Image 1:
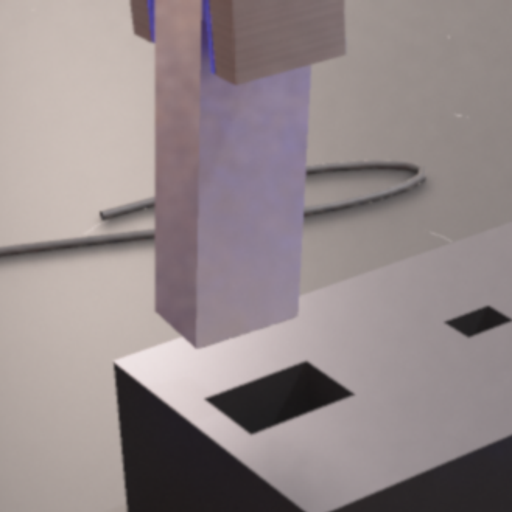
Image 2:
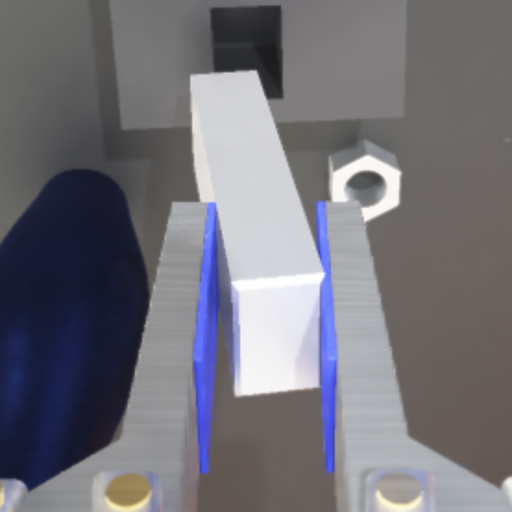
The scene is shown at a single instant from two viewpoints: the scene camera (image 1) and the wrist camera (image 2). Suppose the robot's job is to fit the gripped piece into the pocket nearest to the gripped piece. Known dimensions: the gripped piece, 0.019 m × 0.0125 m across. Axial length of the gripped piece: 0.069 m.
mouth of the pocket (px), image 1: (279, 396)
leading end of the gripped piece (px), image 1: (226, 317)
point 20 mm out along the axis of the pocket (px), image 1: (275, 288)
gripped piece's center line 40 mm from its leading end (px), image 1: (232, 90)
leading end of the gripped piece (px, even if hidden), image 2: (224, 116)
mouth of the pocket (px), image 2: (247, 54)
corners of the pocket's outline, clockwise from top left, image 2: (210, 8), (281, 5), (283, 98), (215, 101)
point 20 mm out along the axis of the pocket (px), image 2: (250, 99)
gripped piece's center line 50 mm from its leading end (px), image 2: (260, 261)
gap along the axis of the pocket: 14.6 mm
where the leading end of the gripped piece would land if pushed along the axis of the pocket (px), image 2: (223, 83)
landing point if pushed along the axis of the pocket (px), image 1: (230, 395)

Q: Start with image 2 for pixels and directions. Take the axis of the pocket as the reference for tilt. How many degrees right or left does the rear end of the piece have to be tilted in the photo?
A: 6° left.

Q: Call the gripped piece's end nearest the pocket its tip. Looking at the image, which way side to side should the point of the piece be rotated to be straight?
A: Right

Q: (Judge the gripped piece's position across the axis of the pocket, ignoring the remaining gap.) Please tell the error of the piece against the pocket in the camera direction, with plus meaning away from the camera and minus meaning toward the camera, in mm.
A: +6.2 mm

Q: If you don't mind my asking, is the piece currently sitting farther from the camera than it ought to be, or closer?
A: farther

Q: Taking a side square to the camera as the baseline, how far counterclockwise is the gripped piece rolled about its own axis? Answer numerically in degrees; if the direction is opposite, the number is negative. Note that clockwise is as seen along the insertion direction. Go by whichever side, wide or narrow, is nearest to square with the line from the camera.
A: -11

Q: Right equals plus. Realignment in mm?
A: 5.0 mm

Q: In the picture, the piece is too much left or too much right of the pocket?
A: Too much left

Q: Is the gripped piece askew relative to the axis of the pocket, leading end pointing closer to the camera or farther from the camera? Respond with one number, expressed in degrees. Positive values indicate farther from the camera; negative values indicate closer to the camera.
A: +1

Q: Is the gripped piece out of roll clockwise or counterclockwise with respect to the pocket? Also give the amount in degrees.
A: clockwise, 1 degree
